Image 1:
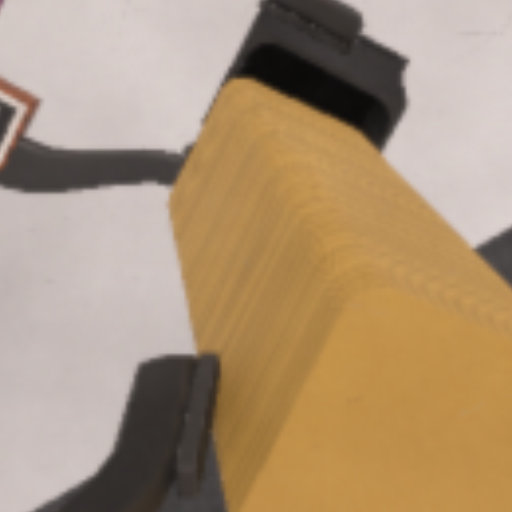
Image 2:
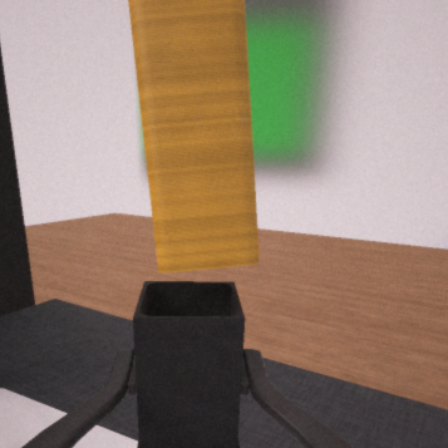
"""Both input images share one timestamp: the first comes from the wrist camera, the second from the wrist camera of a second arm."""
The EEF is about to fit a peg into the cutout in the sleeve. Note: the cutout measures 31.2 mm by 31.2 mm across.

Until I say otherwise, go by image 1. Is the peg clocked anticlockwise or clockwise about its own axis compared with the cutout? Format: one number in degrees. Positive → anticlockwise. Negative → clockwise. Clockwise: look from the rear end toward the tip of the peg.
1.2

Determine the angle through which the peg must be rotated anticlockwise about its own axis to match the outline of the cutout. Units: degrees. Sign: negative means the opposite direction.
-1.2
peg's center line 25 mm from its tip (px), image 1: (285, 209)

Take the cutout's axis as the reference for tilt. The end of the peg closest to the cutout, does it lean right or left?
It leans left.
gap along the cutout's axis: 12.9 mm
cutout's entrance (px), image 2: (189, 297)

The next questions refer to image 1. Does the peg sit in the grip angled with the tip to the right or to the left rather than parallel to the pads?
left

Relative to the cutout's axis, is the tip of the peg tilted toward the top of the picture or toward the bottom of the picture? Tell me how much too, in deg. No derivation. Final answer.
0.4° down
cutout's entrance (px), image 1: (292, 139)
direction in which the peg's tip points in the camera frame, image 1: [-0.21, -0.24, 0.95]
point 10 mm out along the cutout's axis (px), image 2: (189, 269)
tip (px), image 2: (207, 262)
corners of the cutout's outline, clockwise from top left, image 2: (147, 282), (230, 282), (240, 316), (137, 316)
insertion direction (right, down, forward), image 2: [-0.02, 0.93, 0.37]

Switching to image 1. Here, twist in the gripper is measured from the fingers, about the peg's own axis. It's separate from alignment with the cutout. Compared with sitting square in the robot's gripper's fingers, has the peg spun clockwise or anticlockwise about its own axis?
clockwise
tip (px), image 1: (268, 176)
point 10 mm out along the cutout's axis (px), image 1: (289, 150)
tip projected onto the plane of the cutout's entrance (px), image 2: (206, 299)

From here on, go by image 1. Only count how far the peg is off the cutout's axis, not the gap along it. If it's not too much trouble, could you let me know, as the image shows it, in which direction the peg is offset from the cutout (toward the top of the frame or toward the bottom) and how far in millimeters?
Toward the bottom of the frame, 4.3 mm

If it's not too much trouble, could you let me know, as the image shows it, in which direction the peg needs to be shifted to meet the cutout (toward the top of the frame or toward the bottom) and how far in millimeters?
Toward the top of the frame, 4.3 mm
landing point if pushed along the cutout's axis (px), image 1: (272, 161)

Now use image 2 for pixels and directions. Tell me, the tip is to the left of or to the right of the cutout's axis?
right

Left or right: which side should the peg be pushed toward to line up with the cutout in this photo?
left
